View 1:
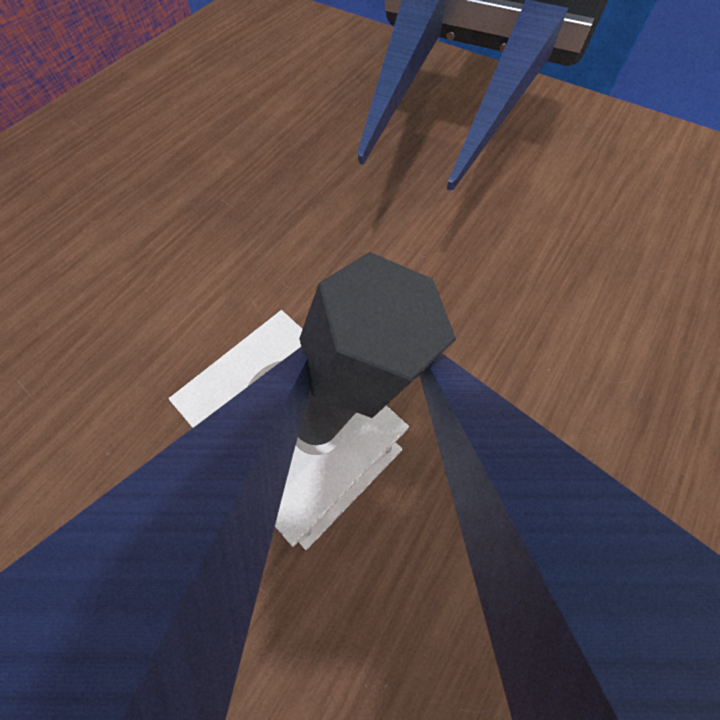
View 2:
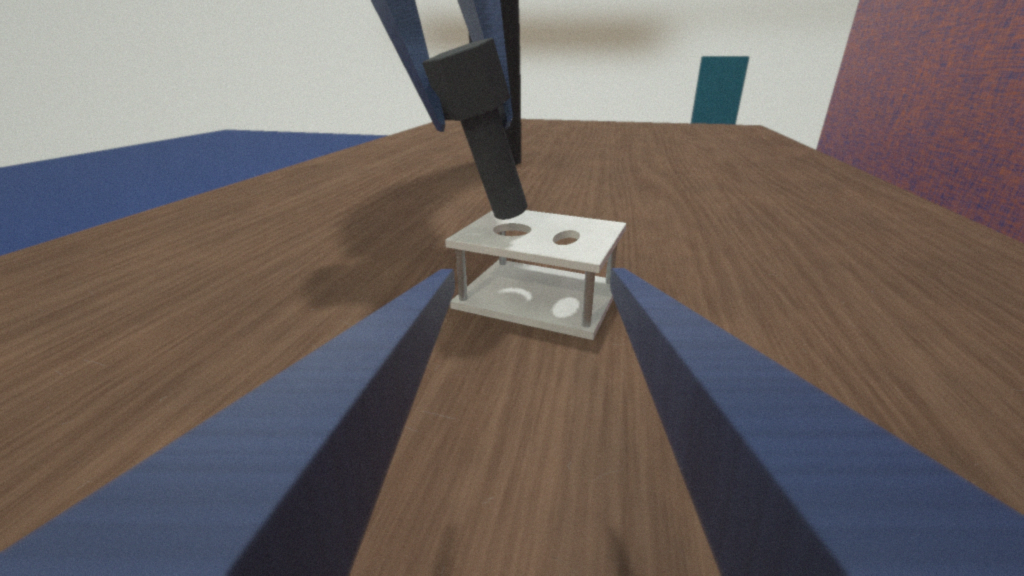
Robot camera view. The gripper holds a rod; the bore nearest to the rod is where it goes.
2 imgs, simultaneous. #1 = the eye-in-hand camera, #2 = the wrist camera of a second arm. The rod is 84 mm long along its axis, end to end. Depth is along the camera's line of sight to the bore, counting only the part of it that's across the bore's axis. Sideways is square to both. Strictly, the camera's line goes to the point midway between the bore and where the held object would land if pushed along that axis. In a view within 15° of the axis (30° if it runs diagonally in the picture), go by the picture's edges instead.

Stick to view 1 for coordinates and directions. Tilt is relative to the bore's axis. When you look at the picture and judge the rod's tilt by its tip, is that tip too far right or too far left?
The tip is too far left.
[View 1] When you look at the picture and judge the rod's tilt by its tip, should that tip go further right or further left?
The tip should go further right.
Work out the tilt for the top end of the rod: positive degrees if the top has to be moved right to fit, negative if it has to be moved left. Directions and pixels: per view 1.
-17°
